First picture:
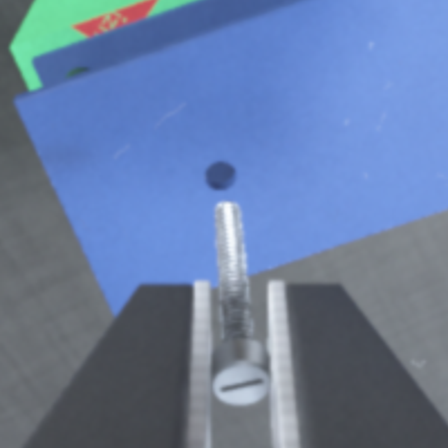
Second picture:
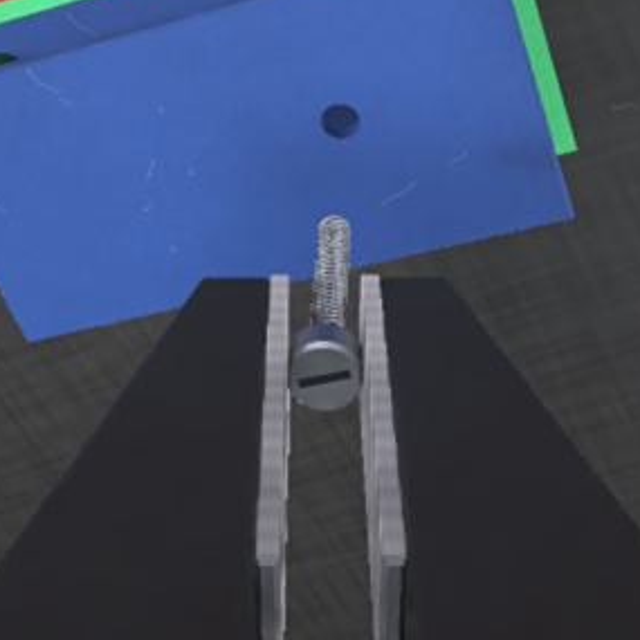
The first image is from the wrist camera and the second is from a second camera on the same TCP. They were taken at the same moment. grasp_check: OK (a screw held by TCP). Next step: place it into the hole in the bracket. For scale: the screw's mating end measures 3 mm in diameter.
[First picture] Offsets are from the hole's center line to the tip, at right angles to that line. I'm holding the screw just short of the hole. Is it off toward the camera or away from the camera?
It's off toward the camera.

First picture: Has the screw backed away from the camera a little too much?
No

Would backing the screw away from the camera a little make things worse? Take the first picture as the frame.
No

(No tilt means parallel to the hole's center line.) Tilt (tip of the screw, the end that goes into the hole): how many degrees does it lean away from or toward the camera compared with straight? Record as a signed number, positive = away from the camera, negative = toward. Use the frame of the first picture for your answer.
-10°

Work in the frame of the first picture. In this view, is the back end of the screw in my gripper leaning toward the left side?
Yes
